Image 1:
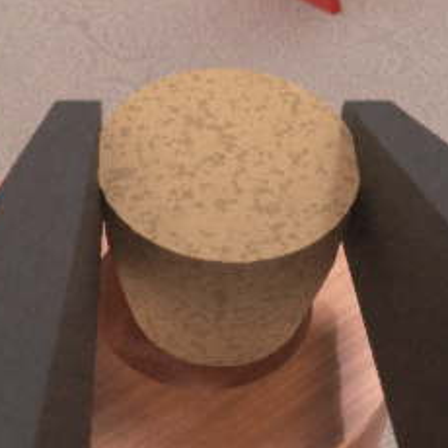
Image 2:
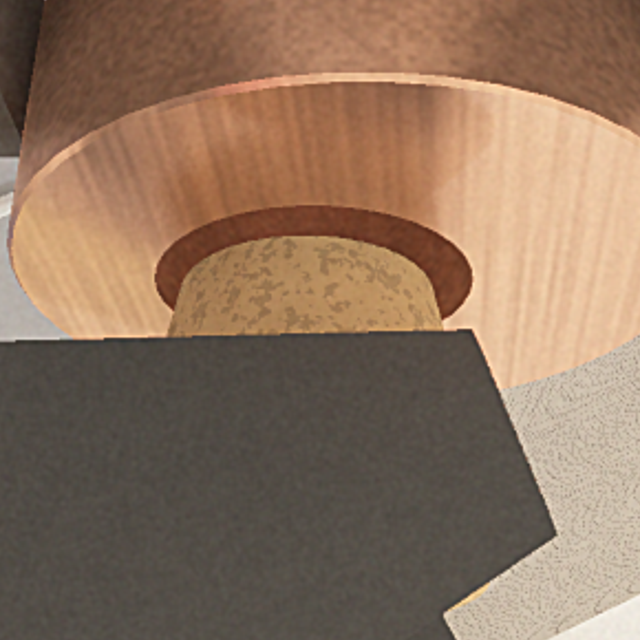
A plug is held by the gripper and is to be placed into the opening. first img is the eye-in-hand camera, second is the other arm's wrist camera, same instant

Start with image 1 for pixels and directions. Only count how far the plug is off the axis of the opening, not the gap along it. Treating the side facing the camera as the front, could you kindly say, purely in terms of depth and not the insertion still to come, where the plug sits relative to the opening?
Behind it
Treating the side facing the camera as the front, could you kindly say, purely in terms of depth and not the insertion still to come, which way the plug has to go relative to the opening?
Toward the front
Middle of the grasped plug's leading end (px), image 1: (216, 290)
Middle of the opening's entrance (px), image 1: (201, 294)
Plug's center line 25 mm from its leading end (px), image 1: (227, 159)
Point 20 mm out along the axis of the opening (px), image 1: (209, 191)
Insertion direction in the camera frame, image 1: [-0.01, 0.70, 0.71]
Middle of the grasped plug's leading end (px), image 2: (307, 297)
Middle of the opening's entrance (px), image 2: (313, 285)
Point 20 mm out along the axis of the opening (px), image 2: (312, 506)
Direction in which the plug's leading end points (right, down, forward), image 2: [0.00, -0.82, 0.58]
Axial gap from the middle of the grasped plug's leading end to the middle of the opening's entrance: 0.3 mm
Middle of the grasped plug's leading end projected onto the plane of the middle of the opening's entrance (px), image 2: (307, 295)
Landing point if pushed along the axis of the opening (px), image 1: (216, 291)
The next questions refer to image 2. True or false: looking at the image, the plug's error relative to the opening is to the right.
False
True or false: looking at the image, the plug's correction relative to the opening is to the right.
True
